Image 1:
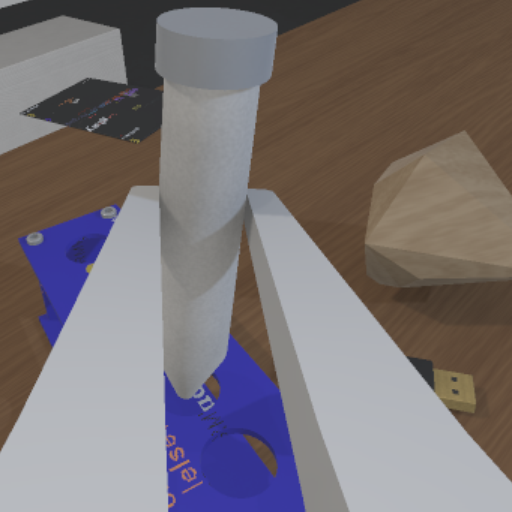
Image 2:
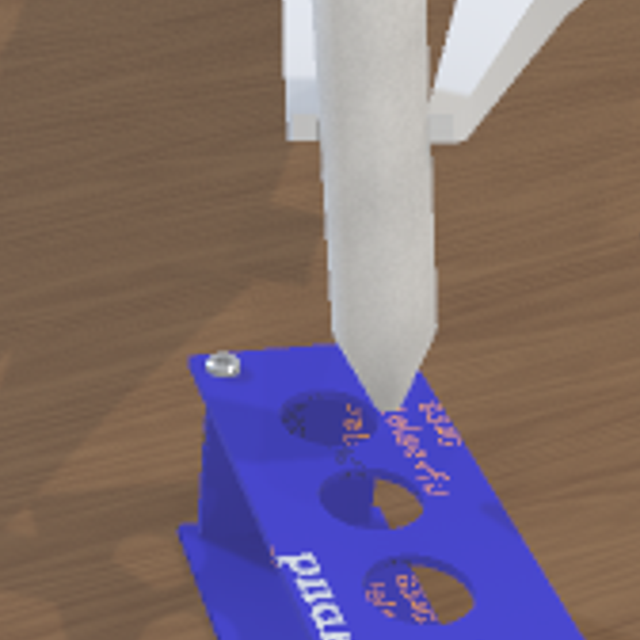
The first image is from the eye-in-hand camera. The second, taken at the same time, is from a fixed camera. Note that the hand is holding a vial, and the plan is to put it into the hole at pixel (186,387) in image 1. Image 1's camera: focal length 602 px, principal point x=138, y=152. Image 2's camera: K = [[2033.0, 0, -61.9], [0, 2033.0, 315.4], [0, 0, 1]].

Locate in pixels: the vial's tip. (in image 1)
x=185, y=391
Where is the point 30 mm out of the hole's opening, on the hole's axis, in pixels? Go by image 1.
x=177, y=303
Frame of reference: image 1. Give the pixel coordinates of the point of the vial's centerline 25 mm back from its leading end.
x=191, y=314
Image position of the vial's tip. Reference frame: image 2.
x=388, y=405
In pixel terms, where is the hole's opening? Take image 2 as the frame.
x=371, y=498
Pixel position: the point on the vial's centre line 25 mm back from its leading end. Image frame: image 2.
x=382, y=281
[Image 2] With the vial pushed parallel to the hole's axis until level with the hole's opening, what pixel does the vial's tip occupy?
x=381, y=461
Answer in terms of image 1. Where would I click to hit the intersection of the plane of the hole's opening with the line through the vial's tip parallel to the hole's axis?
x=189, y=424
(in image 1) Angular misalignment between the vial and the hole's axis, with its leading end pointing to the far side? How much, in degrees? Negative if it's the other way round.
0
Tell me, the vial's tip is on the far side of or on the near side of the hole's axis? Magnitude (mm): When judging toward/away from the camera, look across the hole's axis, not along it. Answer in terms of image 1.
near side, 11.5 mm
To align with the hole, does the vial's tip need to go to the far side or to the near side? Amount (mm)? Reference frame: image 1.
far side, 11.5 mm
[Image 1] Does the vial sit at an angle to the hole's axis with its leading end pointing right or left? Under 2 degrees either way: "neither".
left
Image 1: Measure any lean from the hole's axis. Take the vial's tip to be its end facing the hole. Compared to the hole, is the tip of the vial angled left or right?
Left.
